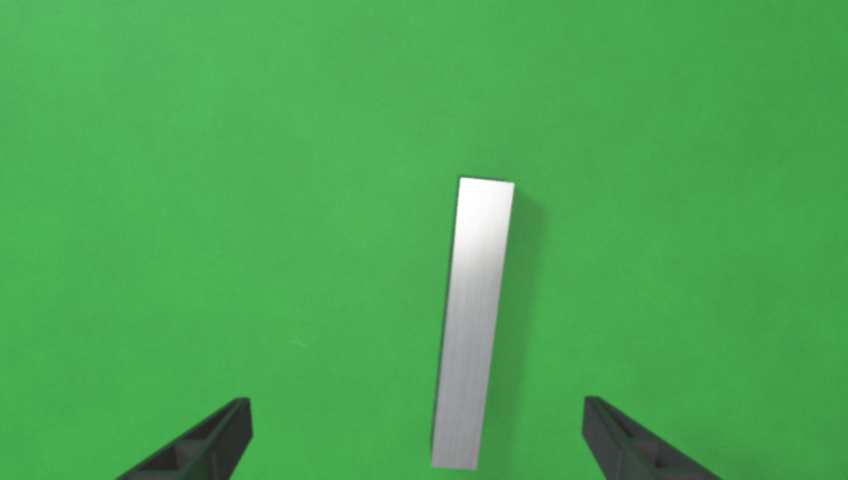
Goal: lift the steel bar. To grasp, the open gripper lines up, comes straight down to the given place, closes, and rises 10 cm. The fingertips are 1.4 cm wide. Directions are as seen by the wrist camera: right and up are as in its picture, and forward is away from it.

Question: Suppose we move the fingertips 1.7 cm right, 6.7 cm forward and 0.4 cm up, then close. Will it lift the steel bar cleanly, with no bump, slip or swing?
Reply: Yes

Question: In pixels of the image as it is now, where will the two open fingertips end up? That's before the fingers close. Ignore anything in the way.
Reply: (343, 352) and (570, 351)

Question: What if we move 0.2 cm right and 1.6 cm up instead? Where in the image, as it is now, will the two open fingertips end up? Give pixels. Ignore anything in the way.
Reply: (258, 365) and (588, 364)

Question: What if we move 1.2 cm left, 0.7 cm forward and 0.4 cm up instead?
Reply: (222, 395) and (538, 394)
